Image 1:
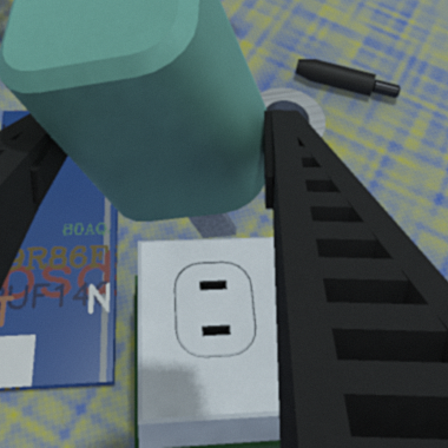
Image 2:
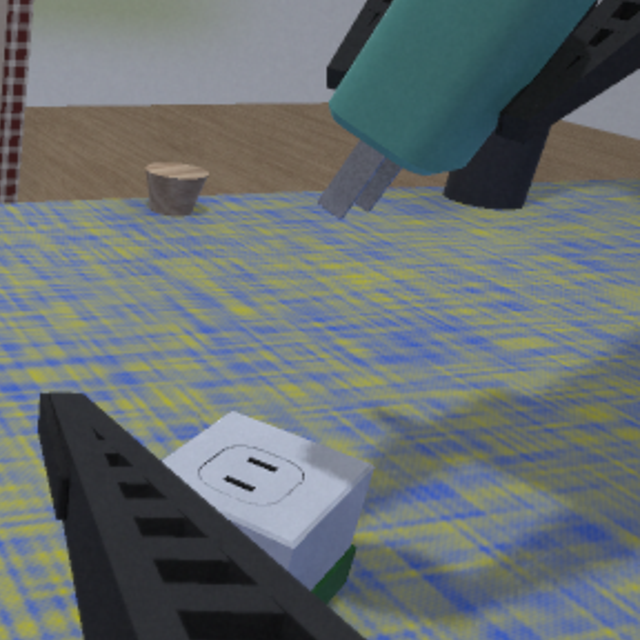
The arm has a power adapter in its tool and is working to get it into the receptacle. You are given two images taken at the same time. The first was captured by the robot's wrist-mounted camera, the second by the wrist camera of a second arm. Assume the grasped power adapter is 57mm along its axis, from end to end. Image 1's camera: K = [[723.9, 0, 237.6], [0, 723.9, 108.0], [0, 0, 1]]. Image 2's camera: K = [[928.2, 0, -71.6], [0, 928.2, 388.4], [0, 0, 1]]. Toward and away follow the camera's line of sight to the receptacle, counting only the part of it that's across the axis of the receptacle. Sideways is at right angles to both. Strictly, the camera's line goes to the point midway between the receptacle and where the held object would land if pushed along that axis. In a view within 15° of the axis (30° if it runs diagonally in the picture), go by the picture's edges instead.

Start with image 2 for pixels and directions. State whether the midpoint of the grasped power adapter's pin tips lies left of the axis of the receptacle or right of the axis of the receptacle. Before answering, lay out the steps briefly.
Bottom at (343, 208), receptacle at (251, 473)
Gap along the axis ≈ 67.9 mm
Pushed straight in, it lands at (278, 470)
Its miss has a component of 25.6 px right
Scale that way ≈ 4.24 px/mm
Offset = 25.6 / 4.24 = 6.0 mm
Answer: right
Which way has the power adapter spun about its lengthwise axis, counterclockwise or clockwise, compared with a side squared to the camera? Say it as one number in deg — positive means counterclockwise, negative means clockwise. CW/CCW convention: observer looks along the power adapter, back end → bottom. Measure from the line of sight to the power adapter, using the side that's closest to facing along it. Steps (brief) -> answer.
Across its bottom, its midline runs from (332, 199) to (354, 216)
Square to the camera, that would run from (330, 200) to (356, 215)
So it's rolled about 18° clockwise
Answer: -18
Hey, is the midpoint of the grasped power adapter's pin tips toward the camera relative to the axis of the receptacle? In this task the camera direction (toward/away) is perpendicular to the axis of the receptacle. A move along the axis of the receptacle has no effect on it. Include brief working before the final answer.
Image 2: bottom at (343, 208), receptacle at (251, 473)
Image 1: bottom at (221, 203), receptacle at (214, 307)
Let g be the gap along the axis, d the offset away from image 2's camera, and s the offset to the right in image 2
s ≈ 6.0 mm
In image 2 it looks 61.3 mm out along the axis: 0.87 g + 0.5 d - 0.01 s = 61.3
In image 1 it looks 18.9 mm out along the axis: 0.38 g - 0.78 d - 0.5 s = 18.9
Solving: g = 67.7 mm, d = 4.9 mm
Answer: no
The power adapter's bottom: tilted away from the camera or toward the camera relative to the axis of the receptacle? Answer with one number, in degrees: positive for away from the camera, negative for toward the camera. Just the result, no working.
+7
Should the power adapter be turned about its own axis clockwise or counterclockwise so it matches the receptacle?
counterclockwise
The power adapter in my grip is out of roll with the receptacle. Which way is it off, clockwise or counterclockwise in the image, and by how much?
Clockwise, by 6°.
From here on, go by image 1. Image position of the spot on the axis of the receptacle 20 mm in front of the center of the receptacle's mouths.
(220, 275)
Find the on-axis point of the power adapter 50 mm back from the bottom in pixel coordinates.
(114, 34)
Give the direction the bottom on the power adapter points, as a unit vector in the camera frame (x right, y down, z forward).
[0.27, 0.56, 0.78]
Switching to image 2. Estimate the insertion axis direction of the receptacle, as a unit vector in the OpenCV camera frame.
[-0.04, 0.89, 0.46]
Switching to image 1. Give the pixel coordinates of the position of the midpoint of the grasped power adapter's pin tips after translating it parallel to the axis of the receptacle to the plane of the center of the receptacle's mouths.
(201, 333)
